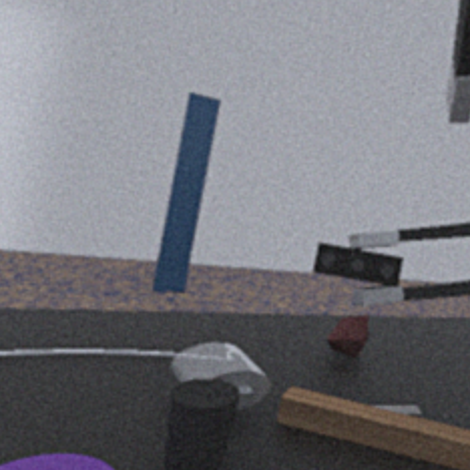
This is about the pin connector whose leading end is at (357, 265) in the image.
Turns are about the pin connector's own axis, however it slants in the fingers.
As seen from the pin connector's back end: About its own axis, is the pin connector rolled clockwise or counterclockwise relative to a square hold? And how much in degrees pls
15 degrees counterclockwise

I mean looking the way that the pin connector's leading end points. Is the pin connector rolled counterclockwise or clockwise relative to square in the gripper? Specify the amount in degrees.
15 degrees counterclockwise

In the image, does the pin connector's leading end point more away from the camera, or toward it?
Toward

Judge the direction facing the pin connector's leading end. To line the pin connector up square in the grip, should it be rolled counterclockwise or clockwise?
Counterclockwise

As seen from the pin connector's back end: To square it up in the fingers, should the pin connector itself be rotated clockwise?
Yes
